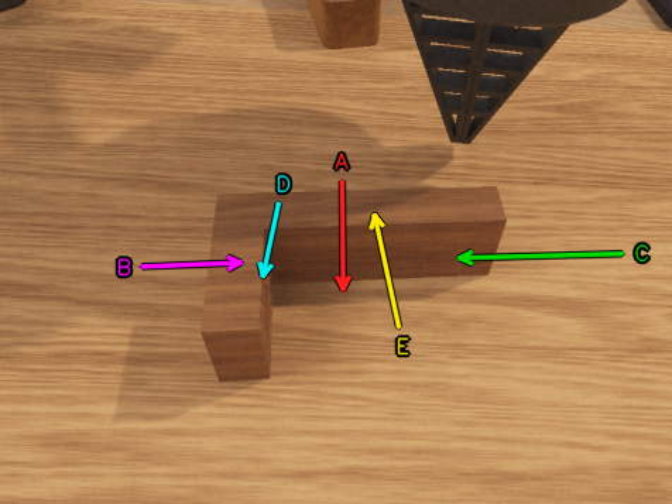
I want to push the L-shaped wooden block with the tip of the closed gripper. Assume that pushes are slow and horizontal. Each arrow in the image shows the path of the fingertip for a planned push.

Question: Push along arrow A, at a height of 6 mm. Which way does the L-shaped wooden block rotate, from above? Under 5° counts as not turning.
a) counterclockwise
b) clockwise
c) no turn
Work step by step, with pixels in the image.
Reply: The push goes from (342, 181) to (343, 288).
In the image, it goes mostly down.
The center of mass is at (330, 254). Projected to the push's height, it's at (330, 270).
The push's line passes right of the center of mass.
Pushing down, right of the center of mass, turns it clockwise.
Answer: b
